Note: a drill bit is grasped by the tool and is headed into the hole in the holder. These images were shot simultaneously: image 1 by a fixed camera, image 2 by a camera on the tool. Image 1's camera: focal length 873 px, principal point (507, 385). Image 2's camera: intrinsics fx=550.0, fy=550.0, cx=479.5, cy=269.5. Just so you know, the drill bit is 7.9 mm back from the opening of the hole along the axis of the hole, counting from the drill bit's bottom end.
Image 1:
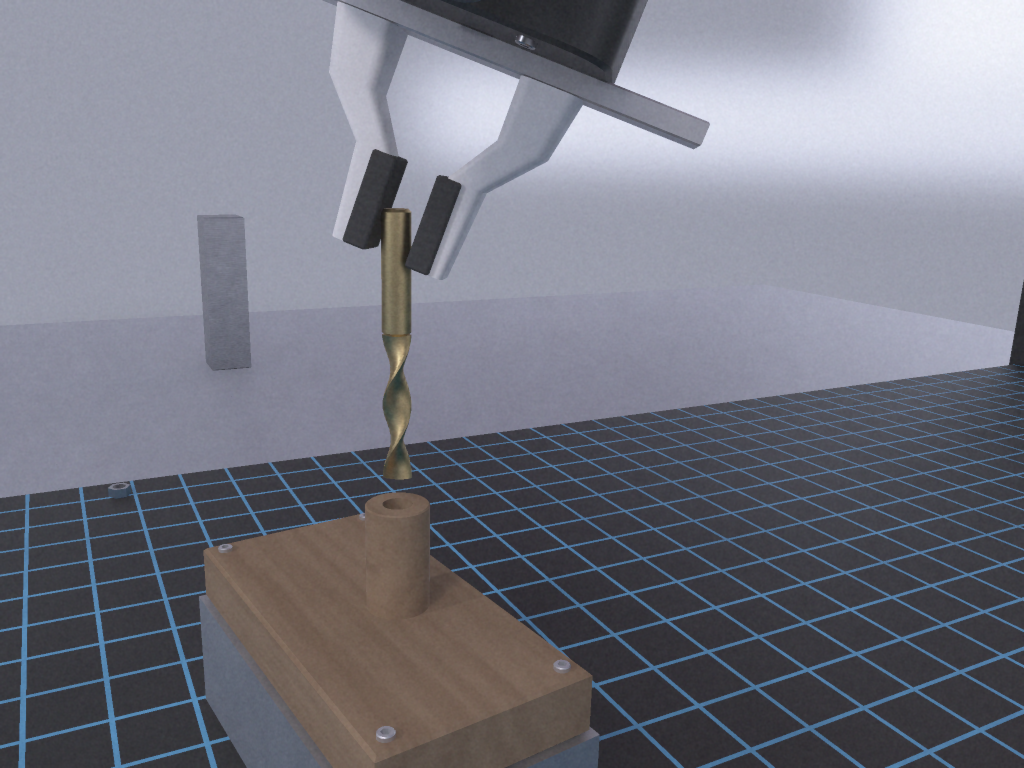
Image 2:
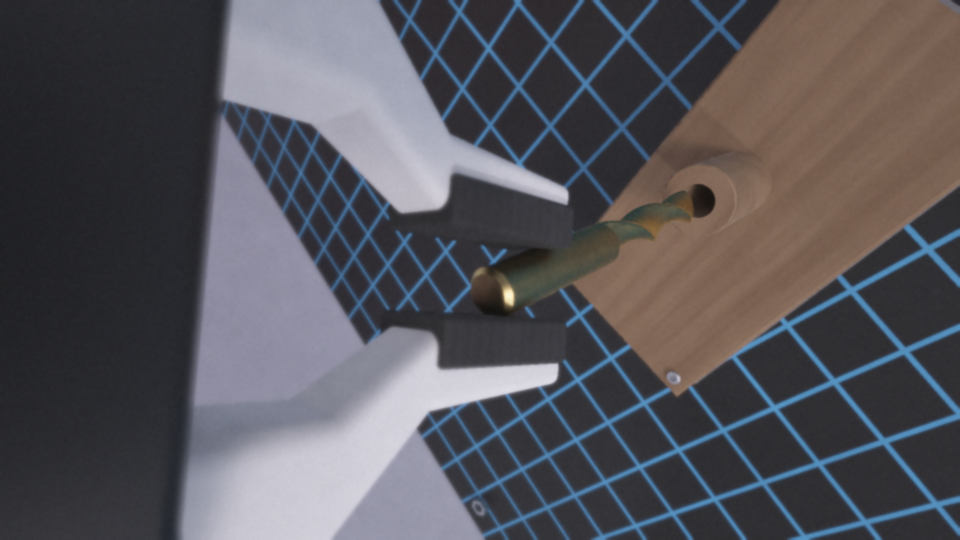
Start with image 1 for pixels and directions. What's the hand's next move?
It's lined up and straight, so guide it straight in.
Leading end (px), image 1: (397, 477)
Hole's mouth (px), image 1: (397, 503)
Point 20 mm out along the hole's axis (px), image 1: (397, 435)
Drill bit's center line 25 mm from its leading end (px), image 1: (396, 389)
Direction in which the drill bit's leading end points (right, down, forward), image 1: [-0.03, 0.97, 0.25]
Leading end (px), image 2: (685, 206)
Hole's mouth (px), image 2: (697, 200)
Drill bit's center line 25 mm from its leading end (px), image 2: (638, 227)
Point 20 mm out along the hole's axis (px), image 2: (664, 215)
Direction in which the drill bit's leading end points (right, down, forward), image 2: [0.65, -0.25, 0.72]
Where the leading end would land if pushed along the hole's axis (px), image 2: (697, 201)
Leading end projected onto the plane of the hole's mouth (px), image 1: (397, 503)
